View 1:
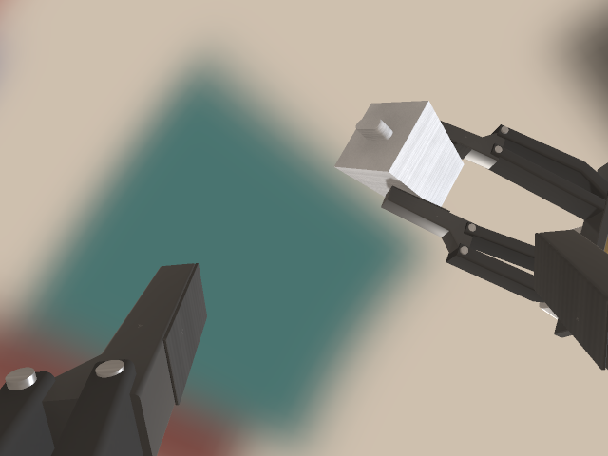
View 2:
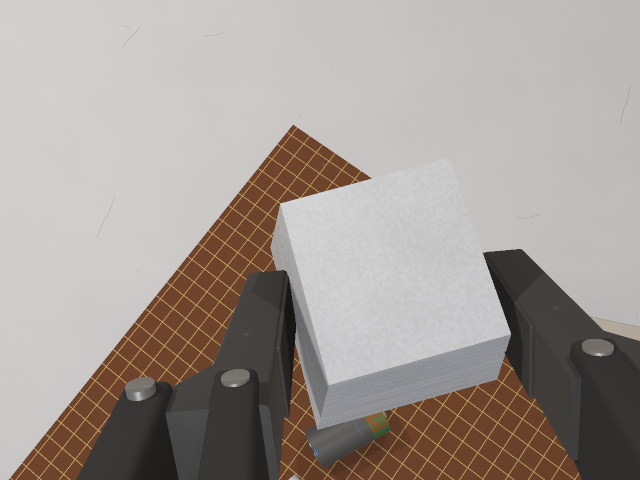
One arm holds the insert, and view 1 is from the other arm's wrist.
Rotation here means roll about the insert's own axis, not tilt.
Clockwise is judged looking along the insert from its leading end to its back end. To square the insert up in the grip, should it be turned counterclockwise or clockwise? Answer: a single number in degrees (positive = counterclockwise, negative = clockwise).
+11
